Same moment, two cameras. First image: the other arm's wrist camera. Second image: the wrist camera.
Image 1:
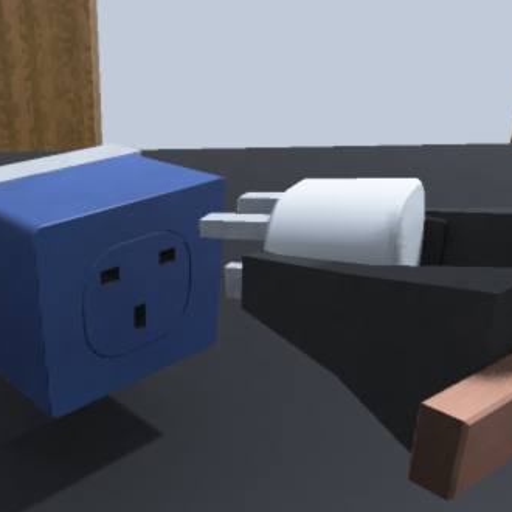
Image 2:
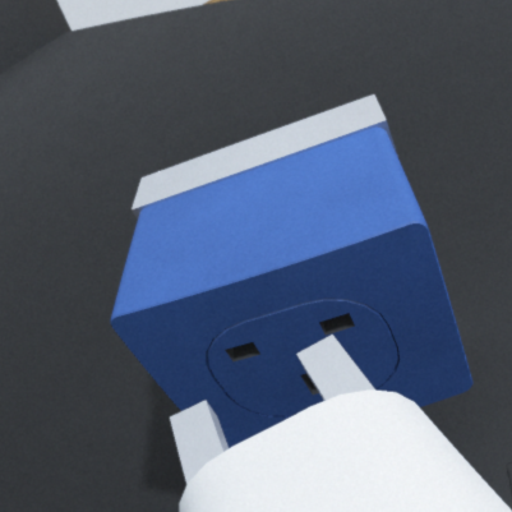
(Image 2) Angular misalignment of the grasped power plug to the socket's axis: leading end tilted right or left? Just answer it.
Left

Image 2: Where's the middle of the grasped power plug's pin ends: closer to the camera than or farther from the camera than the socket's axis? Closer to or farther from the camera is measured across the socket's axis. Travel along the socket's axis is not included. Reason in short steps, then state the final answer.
Image 2: leading end at (279, 421), socket at (304, 364)
Image 1: leading end at (225, 251), socket at (139, 295)
Let g be the gap along the axis, d the offset away from image 2's camera, and s the offset to the right in image 2
s ≈ -5.7 mm
In image 2 it looks 9.3 mm out along the axis: 0.76 g + 0.65 d + 0.02 s = 9.3
In image 1 it looks -19.3 mm across the axis (down is positive): 0.95 d - 0.32 s = -19.3
Solving: g = 31.4 mm, d = -22.2 mm
Final answer: Closer

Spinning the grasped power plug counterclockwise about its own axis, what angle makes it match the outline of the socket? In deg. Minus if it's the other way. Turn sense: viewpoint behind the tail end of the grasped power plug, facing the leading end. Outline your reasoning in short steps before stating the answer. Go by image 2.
Across its leading end, its midline runs from (203, 459) to (354, 381)
Matched to the socket, that would run from (204, 460) to (353, 380)
So it's rolled about 1° clockwise
Final answer: 1

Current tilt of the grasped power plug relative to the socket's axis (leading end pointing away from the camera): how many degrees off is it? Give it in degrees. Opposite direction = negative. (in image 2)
13
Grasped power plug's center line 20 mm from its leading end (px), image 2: (323, 506)
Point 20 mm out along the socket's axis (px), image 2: (312, 435)
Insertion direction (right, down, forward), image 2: [-0.10, -0.44, 0.89]
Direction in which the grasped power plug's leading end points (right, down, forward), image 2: [-0.36, -0.20, 0.91]
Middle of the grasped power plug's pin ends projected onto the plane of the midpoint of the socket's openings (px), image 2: (272, 295)
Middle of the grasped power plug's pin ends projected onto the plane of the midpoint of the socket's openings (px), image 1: (143, 221)

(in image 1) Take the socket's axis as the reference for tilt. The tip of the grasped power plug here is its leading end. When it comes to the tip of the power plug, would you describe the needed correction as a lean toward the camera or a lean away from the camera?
Away

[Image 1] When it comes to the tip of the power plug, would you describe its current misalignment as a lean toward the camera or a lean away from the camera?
Toward
